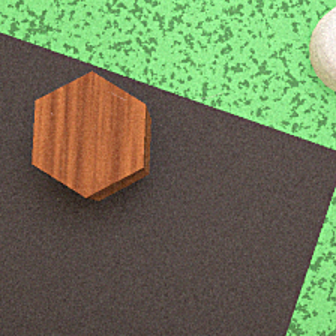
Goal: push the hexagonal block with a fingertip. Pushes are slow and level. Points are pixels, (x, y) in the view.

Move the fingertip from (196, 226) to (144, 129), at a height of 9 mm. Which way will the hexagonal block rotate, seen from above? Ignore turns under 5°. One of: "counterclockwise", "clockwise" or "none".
counterclockwise
